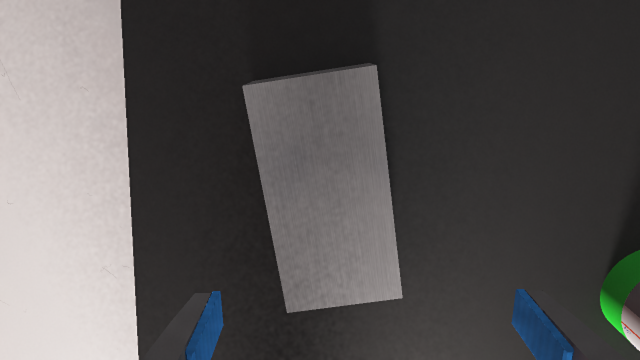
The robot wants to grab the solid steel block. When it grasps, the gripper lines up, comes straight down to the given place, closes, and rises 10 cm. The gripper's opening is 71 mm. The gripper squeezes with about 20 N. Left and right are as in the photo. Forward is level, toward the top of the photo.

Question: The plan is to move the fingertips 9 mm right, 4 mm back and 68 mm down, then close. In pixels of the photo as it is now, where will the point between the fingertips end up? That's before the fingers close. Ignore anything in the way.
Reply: (372, 219)

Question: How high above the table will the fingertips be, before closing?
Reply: 14 mm

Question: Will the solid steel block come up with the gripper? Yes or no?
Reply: No
